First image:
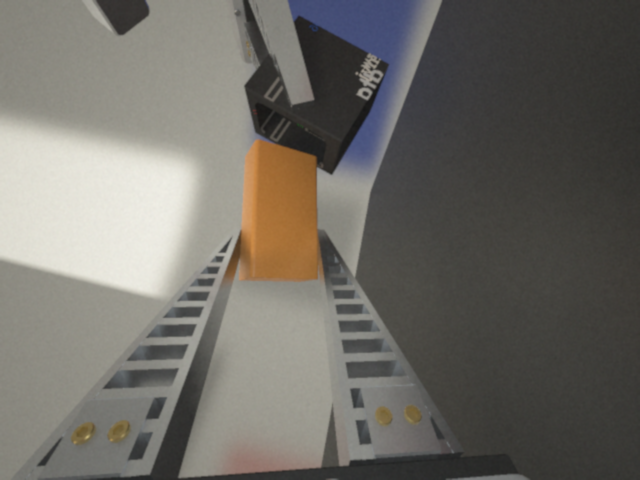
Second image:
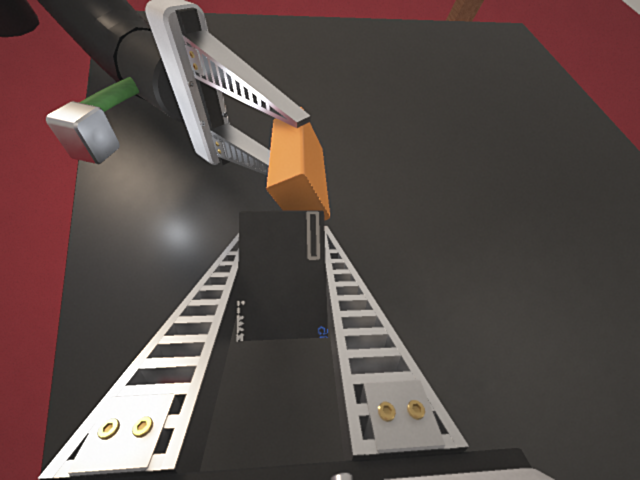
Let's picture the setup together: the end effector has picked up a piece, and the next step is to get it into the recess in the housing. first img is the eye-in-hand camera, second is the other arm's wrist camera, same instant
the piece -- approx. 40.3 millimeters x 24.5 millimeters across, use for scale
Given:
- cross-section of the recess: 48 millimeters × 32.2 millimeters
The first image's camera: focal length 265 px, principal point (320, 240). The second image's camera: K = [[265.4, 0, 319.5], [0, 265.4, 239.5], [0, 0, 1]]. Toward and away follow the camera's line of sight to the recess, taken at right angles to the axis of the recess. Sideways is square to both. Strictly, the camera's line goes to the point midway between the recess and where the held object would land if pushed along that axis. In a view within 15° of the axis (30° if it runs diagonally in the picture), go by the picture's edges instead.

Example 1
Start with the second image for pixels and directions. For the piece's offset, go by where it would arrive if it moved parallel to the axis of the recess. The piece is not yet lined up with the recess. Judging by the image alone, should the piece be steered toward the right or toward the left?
Toward the left
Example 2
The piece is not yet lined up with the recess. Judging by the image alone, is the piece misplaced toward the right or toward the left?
Toward the right
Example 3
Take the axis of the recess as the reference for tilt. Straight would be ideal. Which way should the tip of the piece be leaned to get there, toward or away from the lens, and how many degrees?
Away from the lens, 30°
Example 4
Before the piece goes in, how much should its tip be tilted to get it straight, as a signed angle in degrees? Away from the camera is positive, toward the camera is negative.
+30°
